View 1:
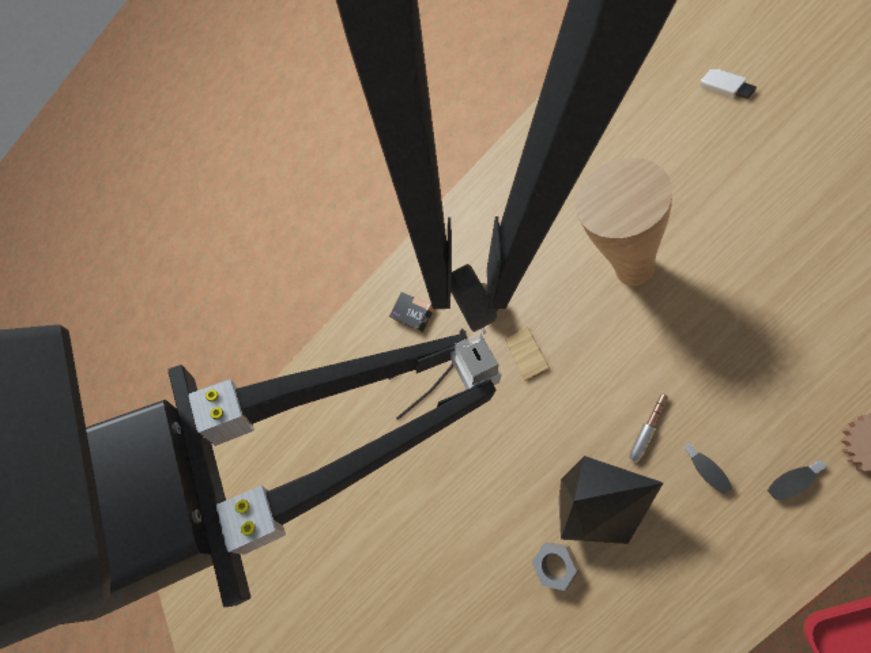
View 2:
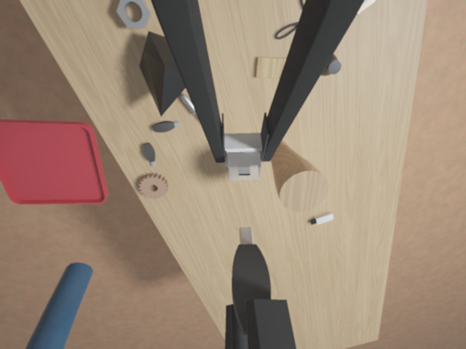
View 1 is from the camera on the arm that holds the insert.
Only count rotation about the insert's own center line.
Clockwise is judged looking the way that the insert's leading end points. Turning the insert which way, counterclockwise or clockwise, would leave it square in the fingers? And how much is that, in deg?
24 deg clockwise
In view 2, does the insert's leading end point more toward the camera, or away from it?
Away
